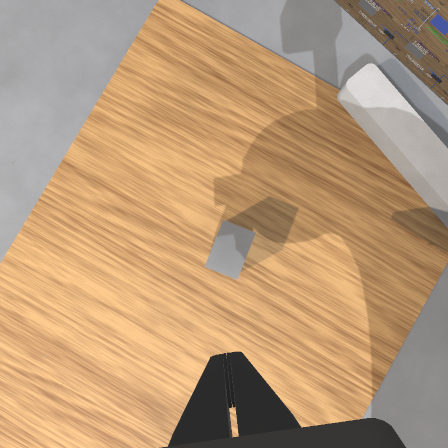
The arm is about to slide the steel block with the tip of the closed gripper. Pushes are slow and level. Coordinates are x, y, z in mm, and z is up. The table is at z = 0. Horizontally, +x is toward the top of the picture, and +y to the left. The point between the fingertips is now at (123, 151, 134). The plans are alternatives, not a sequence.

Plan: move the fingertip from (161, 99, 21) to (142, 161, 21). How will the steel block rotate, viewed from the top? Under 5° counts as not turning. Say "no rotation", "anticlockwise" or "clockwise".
clockwise

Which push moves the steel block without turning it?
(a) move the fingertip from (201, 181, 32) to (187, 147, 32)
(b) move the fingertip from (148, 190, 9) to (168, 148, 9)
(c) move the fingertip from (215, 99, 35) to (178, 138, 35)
(c)
